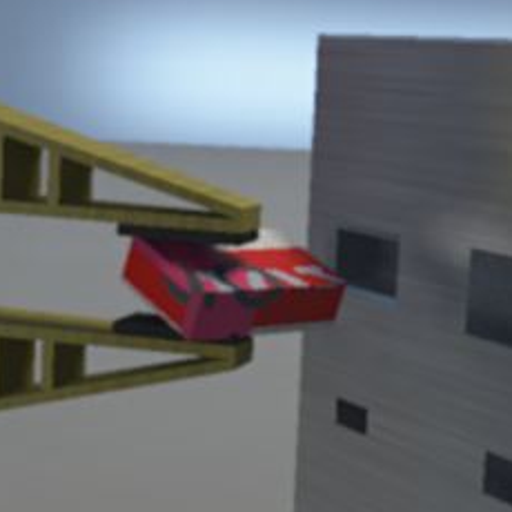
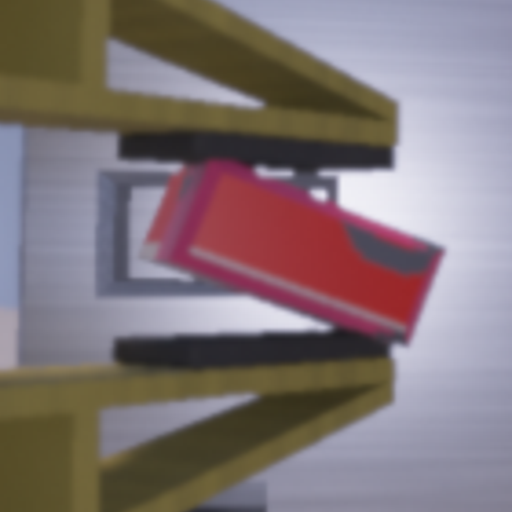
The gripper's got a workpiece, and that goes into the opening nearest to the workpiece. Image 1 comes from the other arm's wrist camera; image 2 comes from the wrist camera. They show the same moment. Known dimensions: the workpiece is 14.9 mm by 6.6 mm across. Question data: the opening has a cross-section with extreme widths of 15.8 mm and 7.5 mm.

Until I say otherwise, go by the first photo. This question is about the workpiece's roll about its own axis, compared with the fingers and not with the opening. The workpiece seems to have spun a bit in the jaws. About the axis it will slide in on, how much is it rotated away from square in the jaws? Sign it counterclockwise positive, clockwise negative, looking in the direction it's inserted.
-20°
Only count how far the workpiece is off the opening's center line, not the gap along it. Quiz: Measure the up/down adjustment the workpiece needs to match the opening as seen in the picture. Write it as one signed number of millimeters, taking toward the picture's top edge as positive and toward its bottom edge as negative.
+2 mm
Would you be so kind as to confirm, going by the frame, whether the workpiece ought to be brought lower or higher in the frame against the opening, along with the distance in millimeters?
Higher, 2 mm
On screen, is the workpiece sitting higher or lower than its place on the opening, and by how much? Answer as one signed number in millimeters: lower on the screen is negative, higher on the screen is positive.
-2 mm
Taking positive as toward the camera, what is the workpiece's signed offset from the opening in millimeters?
+3 mm
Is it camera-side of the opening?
Yes.
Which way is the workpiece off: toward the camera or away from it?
Toward the camera, 3 mm.
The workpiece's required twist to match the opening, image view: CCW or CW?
CCW
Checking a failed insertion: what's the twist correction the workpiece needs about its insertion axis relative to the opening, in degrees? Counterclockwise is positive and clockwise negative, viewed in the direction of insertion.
20°
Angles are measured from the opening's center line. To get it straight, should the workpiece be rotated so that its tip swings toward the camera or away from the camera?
Toward the camera
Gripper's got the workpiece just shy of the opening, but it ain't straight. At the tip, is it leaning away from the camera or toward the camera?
Away
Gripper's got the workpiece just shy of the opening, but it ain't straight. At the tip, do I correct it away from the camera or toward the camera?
Toward
